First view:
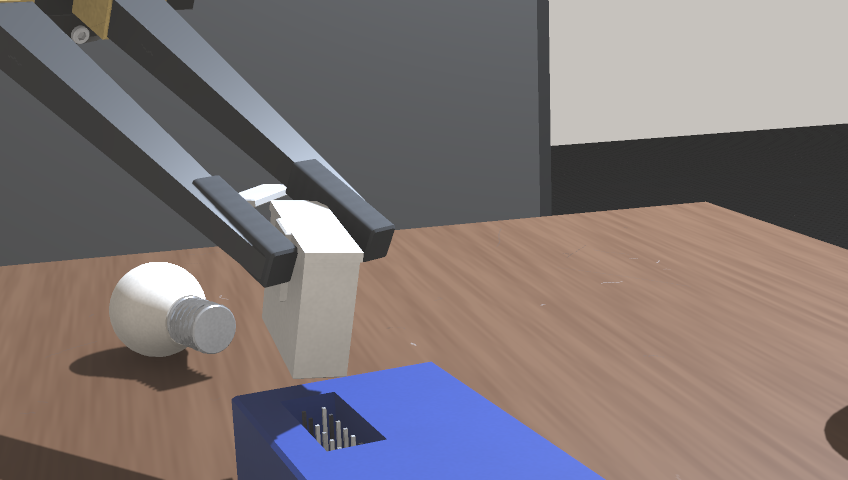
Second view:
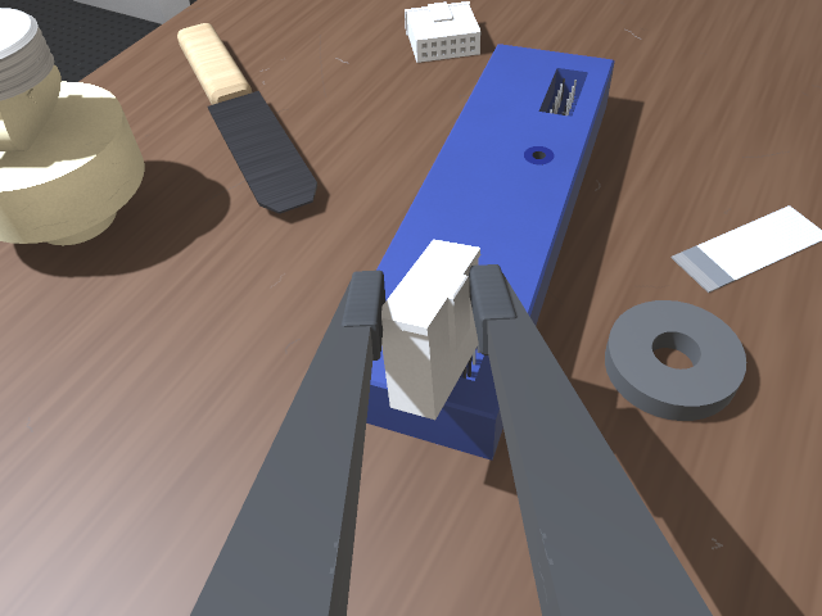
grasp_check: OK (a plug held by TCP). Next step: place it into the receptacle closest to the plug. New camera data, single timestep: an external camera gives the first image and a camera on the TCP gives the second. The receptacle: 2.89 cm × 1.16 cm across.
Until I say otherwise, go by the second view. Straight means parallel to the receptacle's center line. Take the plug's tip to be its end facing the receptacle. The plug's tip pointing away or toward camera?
toward
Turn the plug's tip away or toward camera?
away
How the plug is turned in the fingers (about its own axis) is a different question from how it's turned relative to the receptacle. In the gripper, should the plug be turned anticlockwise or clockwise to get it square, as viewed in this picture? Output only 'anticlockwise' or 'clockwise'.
anticlockwise
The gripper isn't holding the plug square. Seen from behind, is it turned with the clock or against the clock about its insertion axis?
It's turned with the clock.
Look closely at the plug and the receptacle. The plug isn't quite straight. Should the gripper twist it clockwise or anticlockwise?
anticlockwise
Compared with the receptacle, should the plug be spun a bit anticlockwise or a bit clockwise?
anticlockwise
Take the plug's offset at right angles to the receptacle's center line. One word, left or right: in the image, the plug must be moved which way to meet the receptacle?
right
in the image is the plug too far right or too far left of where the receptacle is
too far left
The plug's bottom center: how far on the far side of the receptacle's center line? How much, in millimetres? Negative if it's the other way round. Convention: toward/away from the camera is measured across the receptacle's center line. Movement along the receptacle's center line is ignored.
-19.2
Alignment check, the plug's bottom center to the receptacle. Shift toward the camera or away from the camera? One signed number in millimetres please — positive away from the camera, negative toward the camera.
19.2
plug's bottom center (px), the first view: (302, 346)
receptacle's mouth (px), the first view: (330, 419)
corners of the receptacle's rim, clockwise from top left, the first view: (279, 401), (334, 391), (387, 439), (326, 451)
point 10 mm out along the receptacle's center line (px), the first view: (328, 369)
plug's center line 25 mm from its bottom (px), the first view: (313, 233)
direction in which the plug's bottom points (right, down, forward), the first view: [-0.13, 0.93, 0.34]
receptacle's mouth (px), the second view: (469, 331)
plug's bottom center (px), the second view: (437, 373)
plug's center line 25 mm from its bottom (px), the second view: (431, 286)
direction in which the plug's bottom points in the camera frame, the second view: [0.08, 0.79, 0.61]
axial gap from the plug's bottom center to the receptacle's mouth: 8.5 mm
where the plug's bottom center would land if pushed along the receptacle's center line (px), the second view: (438, 393)
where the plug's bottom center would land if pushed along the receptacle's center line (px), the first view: (304, 386)
